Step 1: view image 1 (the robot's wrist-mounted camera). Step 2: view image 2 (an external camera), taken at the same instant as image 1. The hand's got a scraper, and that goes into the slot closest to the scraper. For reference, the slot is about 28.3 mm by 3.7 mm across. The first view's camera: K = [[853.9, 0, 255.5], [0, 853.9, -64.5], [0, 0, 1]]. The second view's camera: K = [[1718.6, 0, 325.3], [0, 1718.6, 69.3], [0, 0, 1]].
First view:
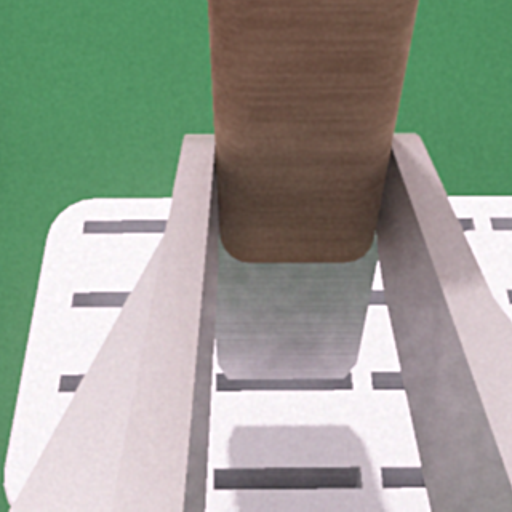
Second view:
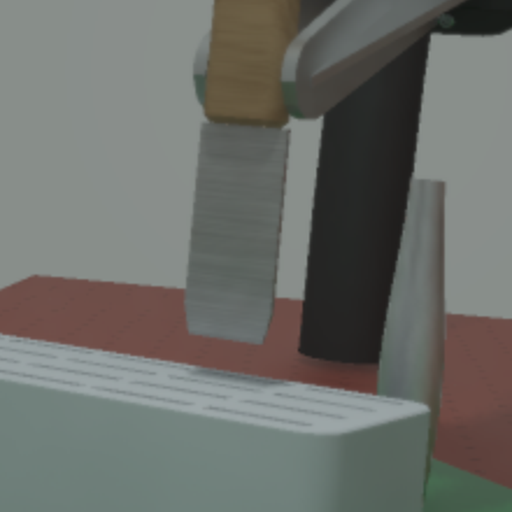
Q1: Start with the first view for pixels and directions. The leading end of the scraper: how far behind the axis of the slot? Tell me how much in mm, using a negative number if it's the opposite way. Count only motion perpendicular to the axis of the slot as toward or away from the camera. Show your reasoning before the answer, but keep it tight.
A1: The first view: tip at x=285, y=376, slot at x=284, y=381
The second view: tip at x=225, y=339, slot at x=214, y=383
Let g be the gap along the axis, d the offset away from the first view's camera, and s the offset to the right in the first view
s ≈ 0.3 mm
In the first view it looks 0.9 mm out along the axis: 0.35 g + 0.94 d = 0.9
In the second view it looks 11.8 mm out along the axis: 0.99 g - 0.12 d + 0.08 s = 11.8
Solving: g = 11.5 mm, d = -3.3 mm
Answer: -3.3
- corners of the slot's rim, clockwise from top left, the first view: x=215, y=372, x=352, y=371, x=353, y=390, x=214, y=391
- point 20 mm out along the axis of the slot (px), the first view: x=286, y=339
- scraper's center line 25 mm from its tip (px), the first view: x=289, y=319
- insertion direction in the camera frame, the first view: [0.00, 0.74, 0.67]
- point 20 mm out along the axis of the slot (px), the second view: x=221, y=307
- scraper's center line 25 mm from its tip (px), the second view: x=234, y=243
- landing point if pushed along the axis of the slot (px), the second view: x=221, y=382
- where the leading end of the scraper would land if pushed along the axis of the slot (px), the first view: x=284, y=399
